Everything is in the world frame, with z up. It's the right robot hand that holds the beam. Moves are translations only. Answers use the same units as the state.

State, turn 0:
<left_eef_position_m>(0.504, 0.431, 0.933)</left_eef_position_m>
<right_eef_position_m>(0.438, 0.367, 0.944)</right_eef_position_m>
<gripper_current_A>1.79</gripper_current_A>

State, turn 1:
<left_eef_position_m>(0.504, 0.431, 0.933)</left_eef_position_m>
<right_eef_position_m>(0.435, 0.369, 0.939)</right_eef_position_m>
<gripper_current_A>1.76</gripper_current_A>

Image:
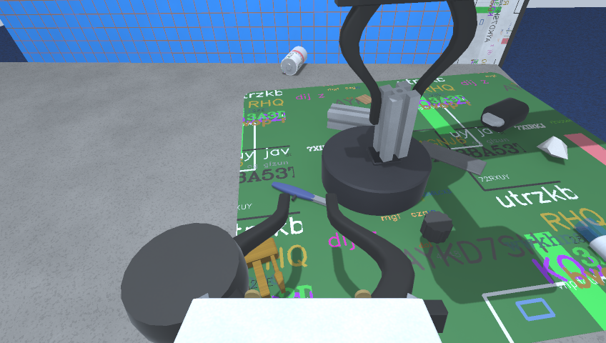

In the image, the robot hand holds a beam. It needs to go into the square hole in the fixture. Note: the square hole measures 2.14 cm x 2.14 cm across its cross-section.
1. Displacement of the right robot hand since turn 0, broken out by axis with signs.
(-0.003, 0.002, -0.005)
